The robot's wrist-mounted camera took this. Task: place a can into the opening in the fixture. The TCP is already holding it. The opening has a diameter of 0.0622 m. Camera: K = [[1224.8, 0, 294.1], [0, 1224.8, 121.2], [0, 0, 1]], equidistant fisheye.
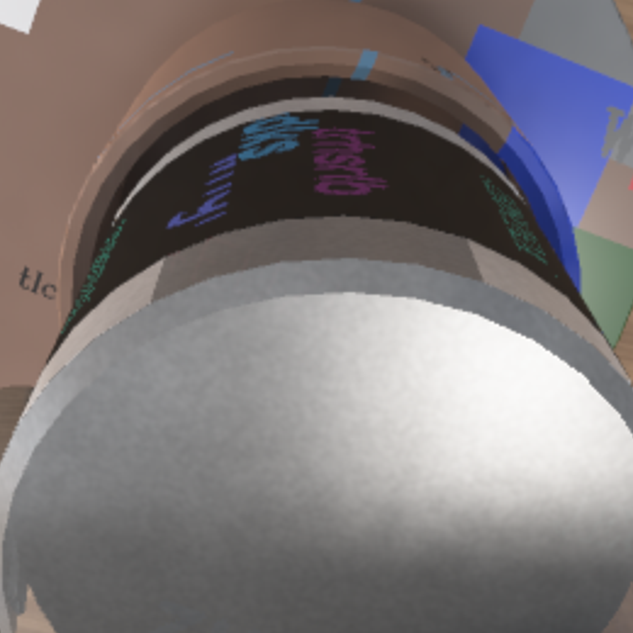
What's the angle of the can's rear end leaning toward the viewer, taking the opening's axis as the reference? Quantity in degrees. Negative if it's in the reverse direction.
0
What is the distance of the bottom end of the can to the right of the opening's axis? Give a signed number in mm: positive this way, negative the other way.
1
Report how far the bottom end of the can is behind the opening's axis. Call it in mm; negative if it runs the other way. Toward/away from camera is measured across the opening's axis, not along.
1
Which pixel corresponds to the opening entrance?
[319, 310]
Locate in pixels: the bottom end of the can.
[324, 321]
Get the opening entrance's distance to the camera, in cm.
16.3 cm
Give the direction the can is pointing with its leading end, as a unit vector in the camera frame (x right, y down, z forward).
[0.00, -0.23, 0.97]
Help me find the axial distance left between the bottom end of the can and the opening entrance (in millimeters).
3 mm
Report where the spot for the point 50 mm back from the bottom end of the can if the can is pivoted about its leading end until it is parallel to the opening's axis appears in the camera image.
[333, 523]
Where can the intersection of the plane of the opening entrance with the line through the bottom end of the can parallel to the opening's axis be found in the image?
[323, 313]
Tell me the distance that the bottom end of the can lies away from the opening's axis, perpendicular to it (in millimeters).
1 mm
